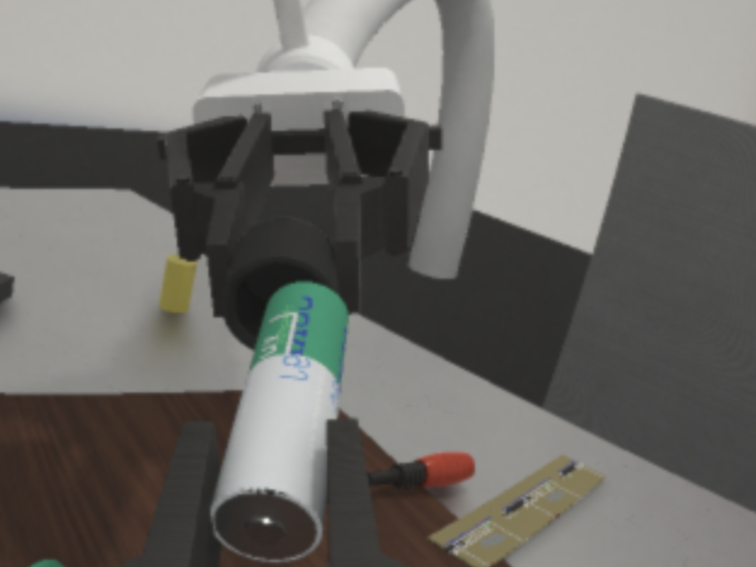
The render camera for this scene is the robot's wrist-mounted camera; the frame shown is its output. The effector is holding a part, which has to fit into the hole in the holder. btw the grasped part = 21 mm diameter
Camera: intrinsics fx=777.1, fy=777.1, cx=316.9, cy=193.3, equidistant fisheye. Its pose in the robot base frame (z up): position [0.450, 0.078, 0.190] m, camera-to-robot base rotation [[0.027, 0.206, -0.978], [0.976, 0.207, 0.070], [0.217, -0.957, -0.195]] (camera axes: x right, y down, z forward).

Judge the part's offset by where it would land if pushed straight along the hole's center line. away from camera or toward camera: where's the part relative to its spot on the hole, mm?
toward camera, 1.7 mm
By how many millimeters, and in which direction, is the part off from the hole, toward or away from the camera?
1.7 mm toward the camera
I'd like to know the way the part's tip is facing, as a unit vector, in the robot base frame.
[-0.97, 0.07, 0.25]
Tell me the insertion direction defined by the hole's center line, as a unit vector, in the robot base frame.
[-0.98, 0.00, 0.19]
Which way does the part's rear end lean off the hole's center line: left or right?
Left
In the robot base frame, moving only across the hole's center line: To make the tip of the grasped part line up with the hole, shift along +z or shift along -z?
-z
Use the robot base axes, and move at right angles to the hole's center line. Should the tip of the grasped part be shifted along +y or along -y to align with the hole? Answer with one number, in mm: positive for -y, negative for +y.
7.0
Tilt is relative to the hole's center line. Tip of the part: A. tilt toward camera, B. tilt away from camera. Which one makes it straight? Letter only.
B
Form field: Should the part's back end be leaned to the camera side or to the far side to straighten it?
The back end should be leaned 3.1° to the camera side.
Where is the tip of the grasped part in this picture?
(307, 316)
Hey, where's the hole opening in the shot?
(279, 308)
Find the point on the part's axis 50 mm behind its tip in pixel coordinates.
(279, 453)
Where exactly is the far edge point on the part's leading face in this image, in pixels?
(304, 349)
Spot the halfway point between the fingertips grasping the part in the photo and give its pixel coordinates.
(273, 466)
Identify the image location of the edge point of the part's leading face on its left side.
(266, 311)
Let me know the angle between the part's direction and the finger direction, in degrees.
6.7 degrees
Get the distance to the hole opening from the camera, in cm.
20.3 cm
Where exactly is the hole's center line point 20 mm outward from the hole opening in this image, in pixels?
(274, 351)
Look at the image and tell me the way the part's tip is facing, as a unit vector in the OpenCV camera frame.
[0.10, -0.42, 0.90]
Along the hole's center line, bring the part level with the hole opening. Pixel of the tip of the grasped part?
(307, 305)
